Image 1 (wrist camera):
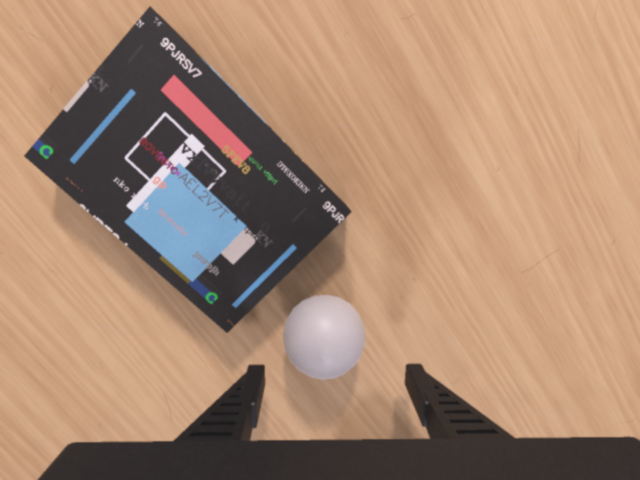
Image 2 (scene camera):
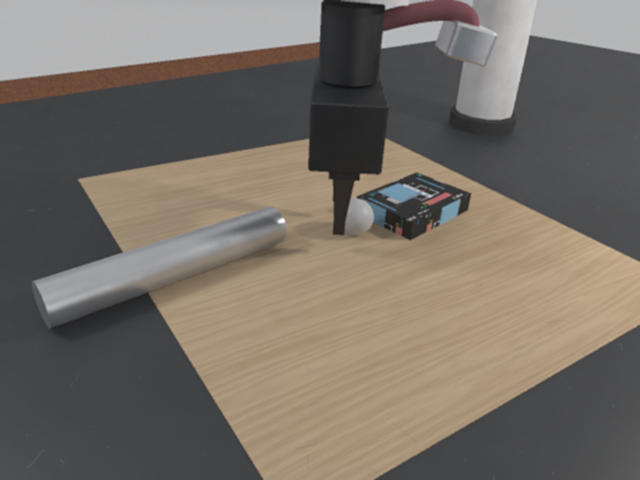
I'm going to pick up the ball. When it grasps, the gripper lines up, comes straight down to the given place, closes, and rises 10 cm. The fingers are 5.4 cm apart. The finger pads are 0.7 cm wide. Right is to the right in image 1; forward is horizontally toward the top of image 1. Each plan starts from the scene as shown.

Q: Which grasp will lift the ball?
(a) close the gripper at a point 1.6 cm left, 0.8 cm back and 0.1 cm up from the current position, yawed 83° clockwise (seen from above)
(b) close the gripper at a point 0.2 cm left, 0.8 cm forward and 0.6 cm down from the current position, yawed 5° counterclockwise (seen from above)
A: (b)
